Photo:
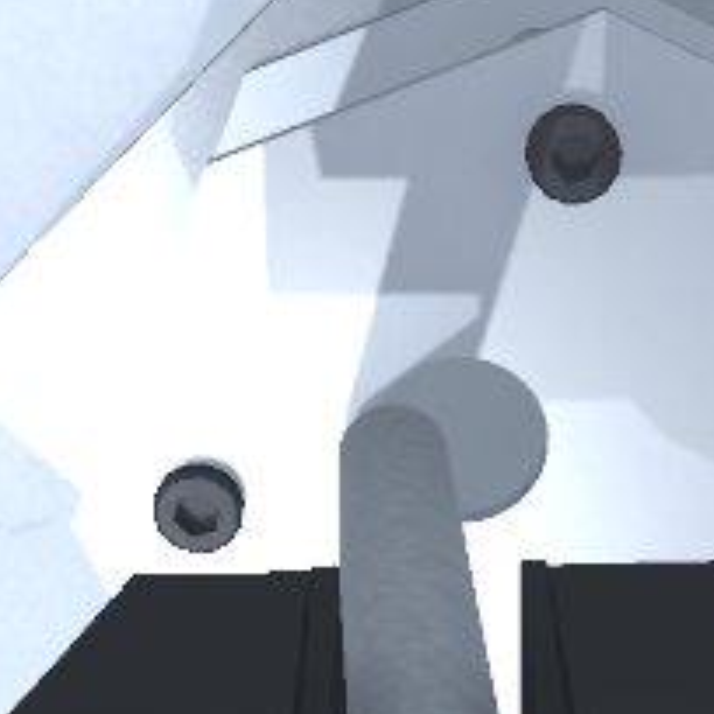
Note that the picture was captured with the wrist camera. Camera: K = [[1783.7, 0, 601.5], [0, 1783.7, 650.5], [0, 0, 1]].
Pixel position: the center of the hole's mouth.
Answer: (460, 441)
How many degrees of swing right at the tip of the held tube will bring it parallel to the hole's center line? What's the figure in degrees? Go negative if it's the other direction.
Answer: 2
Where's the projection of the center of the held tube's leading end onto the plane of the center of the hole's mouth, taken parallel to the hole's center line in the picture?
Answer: (393, 444)
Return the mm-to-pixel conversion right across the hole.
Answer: 16.2
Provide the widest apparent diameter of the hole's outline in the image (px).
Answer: 177 px
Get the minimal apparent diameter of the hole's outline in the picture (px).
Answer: 165 px
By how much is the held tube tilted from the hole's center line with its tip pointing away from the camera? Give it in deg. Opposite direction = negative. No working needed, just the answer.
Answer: 3
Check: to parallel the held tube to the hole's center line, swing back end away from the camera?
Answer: Yes
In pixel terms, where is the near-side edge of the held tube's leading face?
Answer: (390, 404)
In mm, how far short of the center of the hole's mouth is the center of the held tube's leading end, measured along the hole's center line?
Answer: 2.2 mm
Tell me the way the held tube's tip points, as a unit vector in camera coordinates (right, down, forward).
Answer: [-0.14, -0.41, 0.90]
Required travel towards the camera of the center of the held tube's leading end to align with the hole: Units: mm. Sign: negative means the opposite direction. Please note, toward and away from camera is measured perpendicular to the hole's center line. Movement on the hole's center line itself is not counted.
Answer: 0.1
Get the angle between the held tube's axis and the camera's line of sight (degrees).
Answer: 18 degrees
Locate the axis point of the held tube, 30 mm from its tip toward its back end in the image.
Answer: (414, 663)
